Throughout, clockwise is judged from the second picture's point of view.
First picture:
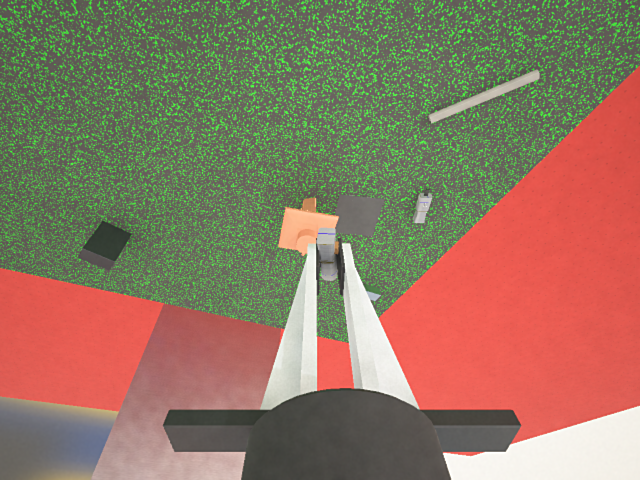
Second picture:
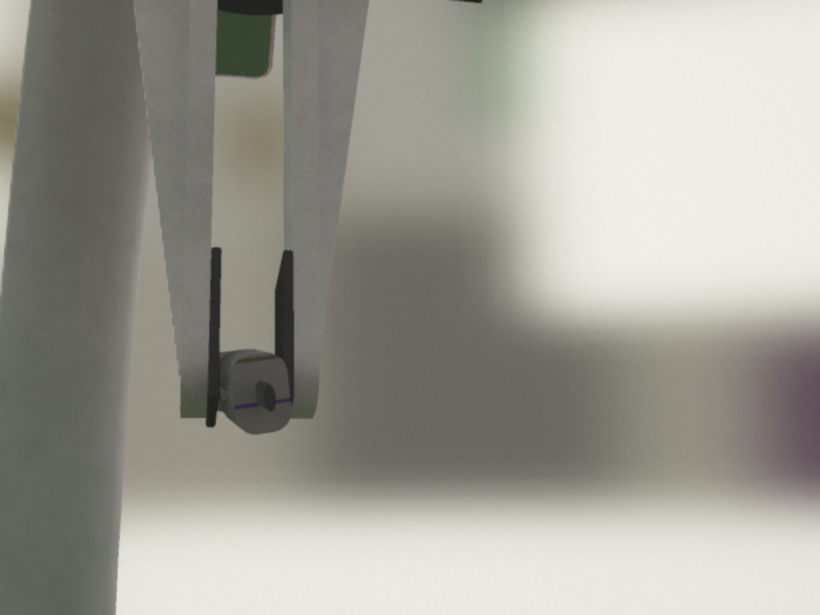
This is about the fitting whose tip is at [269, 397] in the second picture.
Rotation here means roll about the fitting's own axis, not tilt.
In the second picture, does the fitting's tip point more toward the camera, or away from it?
Toward

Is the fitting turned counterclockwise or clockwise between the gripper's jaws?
Counterclockwise
